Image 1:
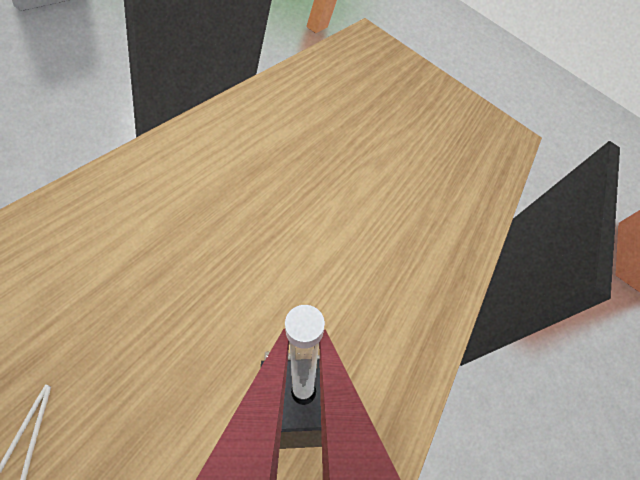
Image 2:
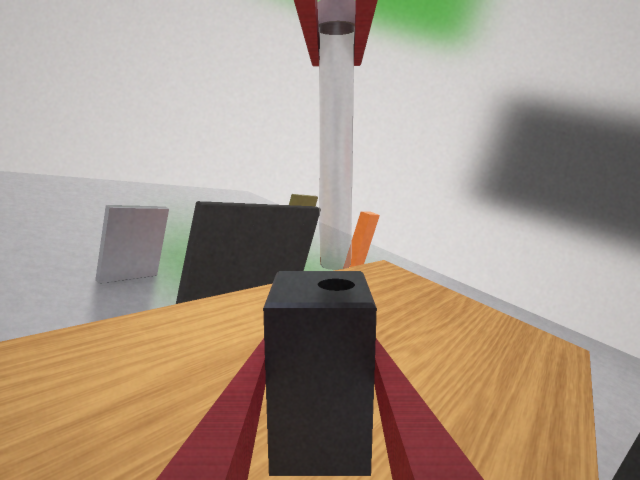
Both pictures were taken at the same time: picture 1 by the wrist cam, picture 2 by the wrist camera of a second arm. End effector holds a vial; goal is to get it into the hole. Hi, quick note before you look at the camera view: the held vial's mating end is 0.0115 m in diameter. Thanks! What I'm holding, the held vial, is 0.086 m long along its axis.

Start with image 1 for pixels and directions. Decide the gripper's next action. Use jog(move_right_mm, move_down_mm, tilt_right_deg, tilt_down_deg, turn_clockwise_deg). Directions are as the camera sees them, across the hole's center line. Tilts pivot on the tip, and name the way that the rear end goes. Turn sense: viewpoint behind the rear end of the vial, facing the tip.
jog(0.3, 0.0, 0, 0, 0)
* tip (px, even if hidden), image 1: (303, 388)
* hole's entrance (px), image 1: (303, 391)
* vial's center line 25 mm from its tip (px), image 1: (303, 374)
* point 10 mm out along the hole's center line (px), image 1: (303, 386)
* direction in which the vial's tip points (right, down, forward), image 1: [-0.04, 0.58, 0.81]
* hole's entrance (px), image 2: (336, 284)
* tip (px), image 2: (335, 265)
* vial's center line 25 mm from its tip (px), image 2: (335, 197)
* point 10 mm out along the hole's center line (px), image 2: (336, 258)
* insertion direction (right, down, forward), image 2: [0.00, 0.98, 0.21]
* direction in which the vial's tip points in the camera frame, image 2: [0.00, 0.98, 0.21]
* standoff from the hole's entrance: 7 mm
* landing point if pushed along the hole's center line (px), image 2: (335, 284)
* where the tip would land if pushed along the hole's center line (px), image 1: (303, 391)

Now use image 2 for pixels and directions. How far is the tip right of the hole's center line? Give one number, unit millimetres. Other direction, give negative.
0
